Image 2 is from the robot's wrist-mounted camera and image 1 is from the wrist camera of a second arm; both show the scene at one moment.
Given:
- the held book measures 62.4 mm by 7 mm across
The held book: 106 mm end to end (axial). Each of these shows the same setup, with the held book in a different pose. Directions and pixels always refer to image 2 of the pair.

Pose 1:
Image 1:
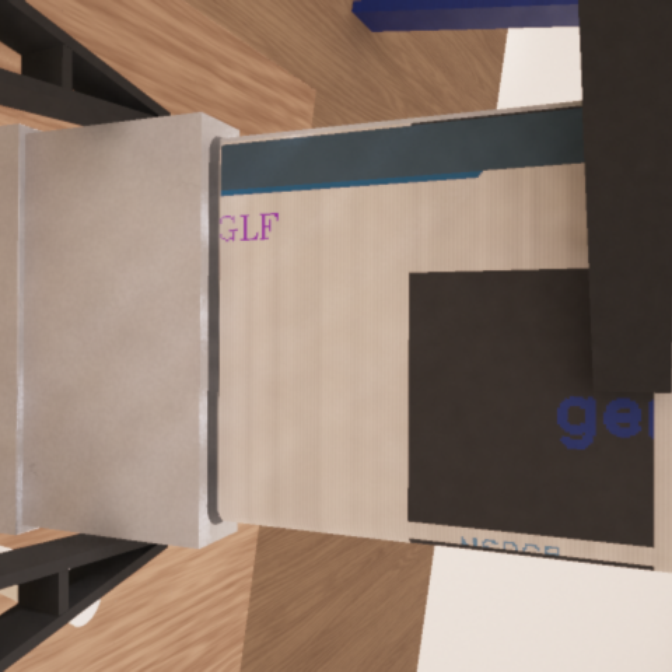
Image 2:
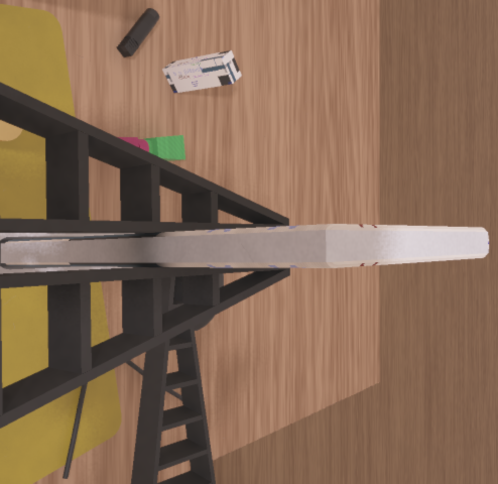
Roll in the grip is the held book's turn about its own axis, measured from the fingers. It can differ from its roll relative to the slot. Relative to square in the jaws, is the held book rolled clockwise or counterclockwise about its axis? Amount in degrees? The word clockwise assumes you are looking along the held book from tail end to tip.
0.0°

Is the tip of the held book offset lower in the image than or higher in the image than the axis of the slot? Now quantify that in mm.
0.0 mm

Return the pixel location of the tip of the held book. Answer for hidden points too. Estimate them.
x=108, y=250

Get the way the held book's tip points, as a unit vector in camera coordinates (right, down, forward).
[-0.79, 0.03, 0.61]

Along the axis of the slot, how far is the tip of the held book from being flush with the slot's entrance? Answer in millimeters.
1.2 mm

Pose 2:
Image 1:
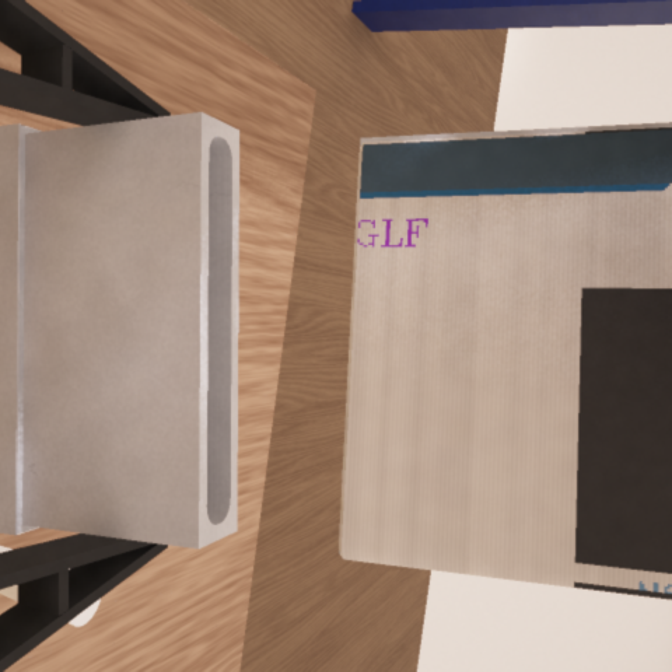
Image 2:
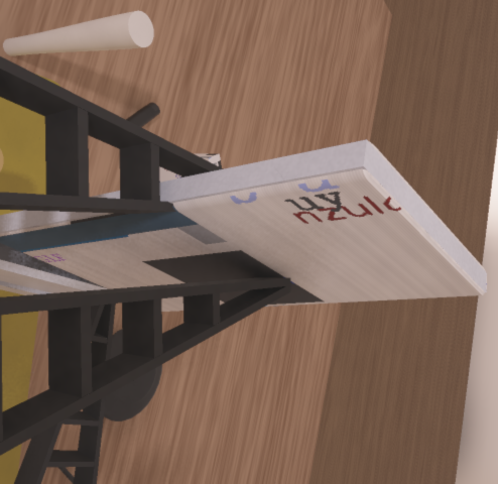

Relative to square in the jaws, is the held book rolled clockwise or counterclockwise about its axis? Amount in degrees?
23.4° clockwise

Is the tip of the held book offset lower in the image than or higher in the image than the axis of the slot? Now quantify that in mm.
3.7 mm lower

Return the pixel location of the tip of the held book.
x=91, y=269

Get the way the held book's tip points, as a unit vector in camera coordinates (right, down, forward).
[-0.85, 0.10, 0.52]

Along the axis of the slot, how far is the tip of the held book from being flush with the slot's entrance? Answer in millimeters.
24.1 mm

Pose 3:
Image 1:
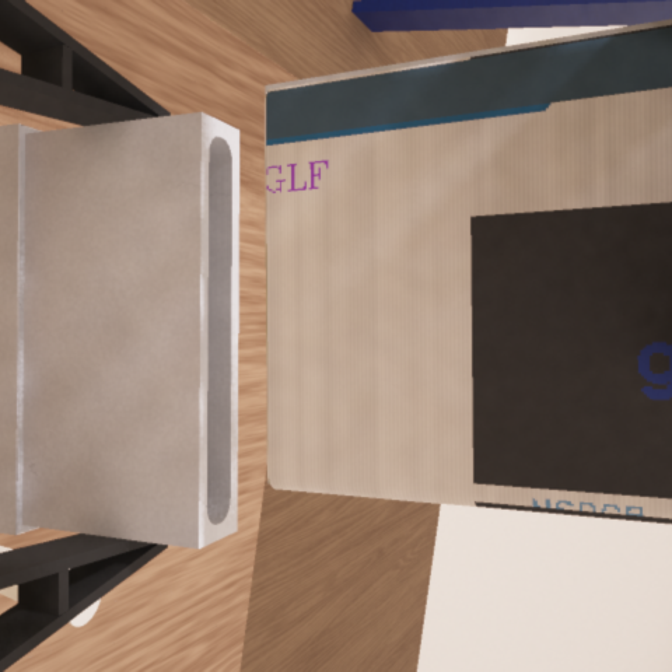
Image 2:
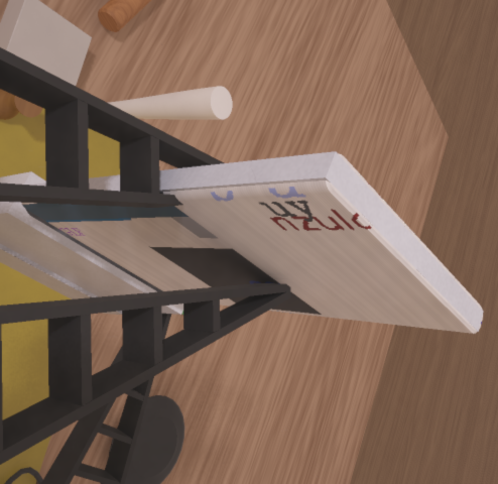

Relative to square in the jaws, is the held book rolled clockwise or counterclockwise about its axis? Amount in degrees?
29.8° clockwise

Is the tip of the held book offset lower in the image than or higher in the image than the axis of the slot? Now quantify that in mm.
0.5 mm higher

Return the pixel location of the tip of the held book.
x=113, y=248

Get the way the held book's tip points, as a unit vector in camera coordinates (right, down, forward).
[-0.77, 0.00, 0.64]

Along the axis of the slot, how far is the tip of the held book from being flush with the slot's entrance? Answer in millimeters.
11.1 mm

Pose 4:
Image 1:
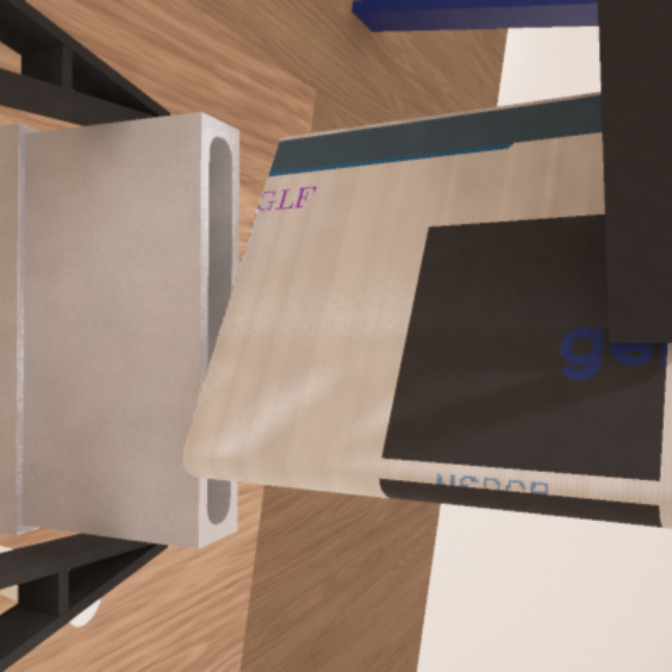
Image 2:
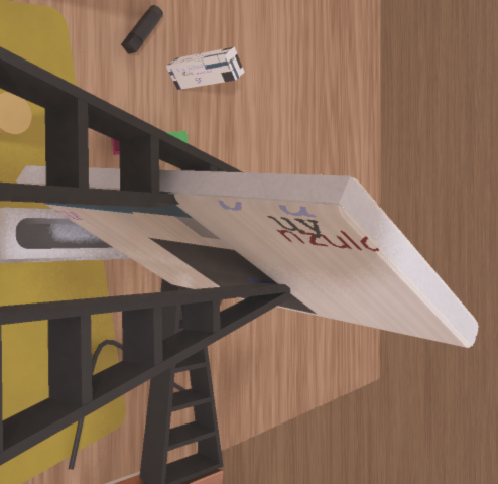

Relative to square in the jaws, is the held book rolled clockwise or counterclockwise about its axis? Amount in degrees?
29.4° clockwise

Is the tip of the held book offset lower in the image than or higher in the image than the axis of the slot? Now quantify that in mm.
0.6 mm higher

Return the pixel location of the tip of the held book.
x=110, y=232

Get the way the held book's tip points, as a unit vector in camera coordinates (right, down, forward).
[-0.78, -0.08, 0.62]

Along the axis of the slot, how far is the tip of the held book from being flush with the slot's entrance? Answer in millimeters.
3.9 mm
